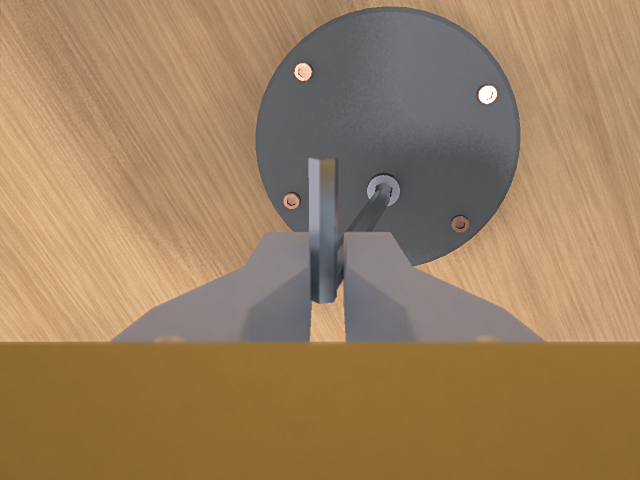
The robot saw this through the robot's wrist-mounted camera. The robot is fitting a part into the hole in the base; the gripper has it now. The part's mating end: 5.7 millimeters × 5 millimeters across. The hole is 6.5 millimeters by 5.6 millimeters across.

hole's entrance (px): x=383, y=191
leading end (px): x=382, y=196
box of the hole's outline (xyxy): [374, 182, 392, 199]
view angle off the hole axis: 15°
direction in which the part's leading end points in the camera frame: [0.26, -0.31, 0.92]
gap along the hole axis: 4.7 mm
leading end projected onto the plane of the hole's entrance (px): x=382, y=192
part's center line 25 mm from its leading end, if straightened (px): x=382, y=220
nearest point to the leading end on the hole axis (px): x=383, y=194
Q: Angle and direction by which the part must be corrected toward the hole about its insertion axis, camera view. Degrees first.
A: 6° clockwise
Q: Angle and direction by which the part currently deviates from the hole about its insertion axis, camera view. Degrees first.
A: 6° counterclockwise
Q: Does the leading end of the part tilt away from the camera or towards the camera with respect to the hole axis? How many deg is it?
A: 2° away
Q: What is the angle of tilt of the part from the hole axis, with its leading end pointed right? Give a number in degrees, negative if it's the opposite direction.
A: 9
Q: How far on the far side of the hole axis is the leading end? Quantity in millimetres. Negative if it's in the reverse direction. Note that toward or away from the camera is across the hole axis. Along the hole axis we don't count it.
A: 0.5
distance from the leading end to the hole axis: 0.5 mm
